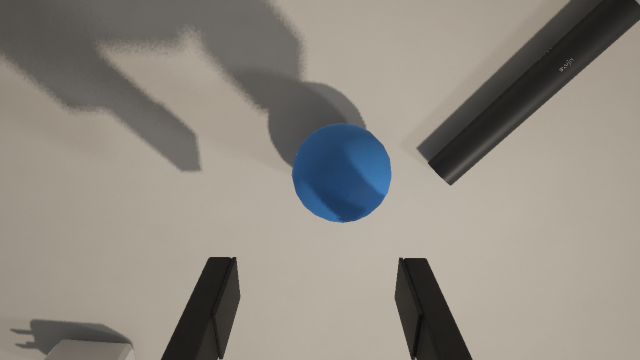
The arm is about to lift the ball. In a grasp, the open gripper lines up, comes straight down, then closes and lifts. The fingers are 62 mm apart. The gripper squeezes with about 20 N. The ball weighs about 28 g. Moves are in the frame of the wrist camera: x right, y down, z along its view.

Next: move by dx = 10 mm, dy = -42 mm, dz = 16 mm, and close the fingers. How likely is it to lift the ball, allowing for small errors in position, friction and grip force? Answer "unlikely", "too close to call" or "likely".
likely
